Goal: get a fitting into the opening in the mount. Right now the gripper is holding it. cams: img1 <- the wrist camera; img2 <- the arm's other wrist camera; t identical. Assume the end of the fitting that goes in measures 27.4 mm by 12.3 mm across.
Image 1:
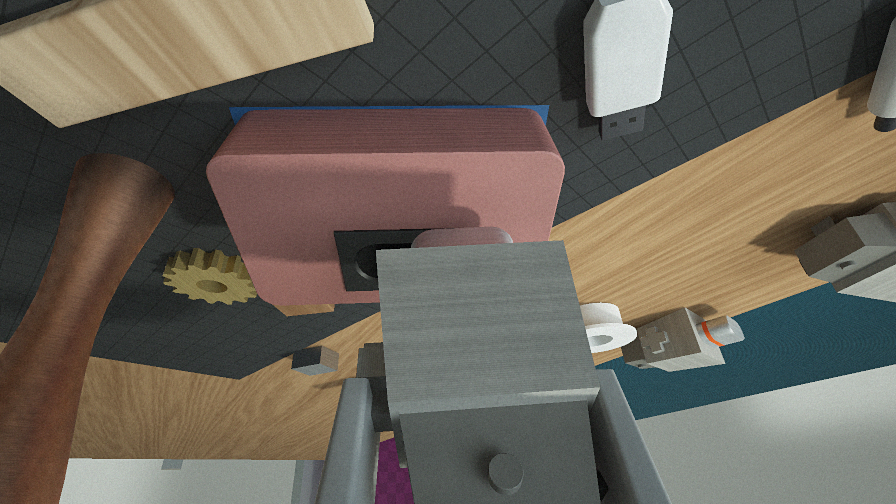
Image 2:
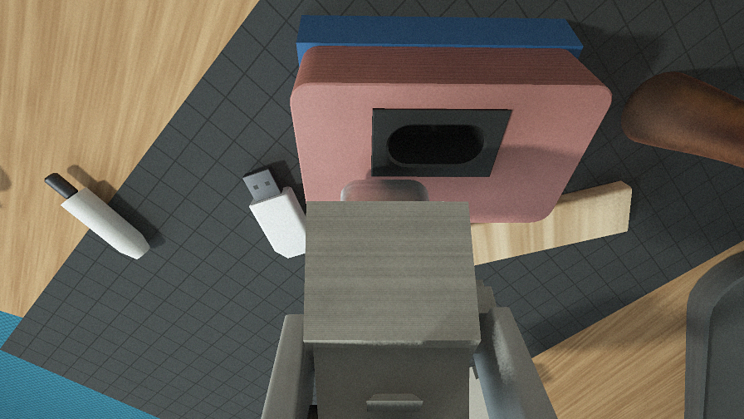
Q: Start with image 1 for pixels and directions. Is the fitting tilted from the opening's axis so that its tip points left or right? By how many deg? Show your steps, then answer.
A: Tip at (461, 245)
50 mm back along its center line: (489, 421)
If it were straight, that would be at (482, 426)
The difference has a component of 5.9 px right
At about 5.51 px/mm, that's 5.9 / 5.51 = 1.1 mm
Its tail end leans asin(1.1 / 50) = 1° that way, so its tip points left
Answer: Left, 1°

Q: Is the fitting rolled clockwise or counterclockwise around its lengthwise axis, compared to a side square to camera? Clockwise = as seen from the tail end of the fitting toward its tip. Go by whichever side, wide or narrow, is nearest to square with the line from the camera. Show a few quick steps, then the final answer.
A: Across its tip, its midline runs from (413, 247) to (508, 242)
Square to the camera, that would run from (414, 252) to (508, 237)
So it's rolled about 8° clockwise
Answer: Clockwise

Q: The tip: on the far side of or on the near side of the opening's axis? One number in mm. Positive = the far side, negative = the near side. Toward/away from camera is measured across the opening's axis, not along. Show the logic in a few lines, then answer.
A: Image 1: tip at (461, 245), opening at (406, 263)
Image 2: tip at (384, 193), opening at (436, 147)
Let g be the gap along the axis, d the offset away from image 1's camera, and s the offset to the right in image 1
s ≈ 15.9 mm
In image 1 it looks -5.2 mm out along the axis: 0.69 g + 0.72 d - 0.07 s = -5.2
In image 2 it looks 9.5 mm out along the axis: 0.6 g - 0.76 d - 0.26 s = 9.5
Solving: g = 7.0 mm, d = -12.4 mm
Answer: -12.4

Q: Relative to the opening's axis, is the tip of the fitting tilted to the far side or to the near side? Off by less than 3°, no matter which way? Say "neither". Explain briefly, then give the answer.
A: If it were straight, the fitting would be seen about 42° from end-on
It's seen about 40° from end-on
Its tail end leans 42 - 40 = 2° to the near side, so its tip points to the far side
Answer: neither

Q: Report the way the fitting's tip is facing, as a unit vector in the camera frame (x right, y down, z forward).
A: [-0.08, -0.65, 0.76]

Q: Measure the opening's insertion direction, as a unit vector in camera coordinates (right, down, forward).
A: [-0.05, -0.67, 0.74]

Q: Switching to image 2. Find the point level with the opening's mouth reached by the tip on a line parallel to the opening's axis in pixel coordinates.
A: (383, 179)

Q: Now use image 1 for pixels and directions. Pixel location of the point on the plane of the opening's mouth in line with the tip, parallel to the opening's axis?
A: (459, 228)
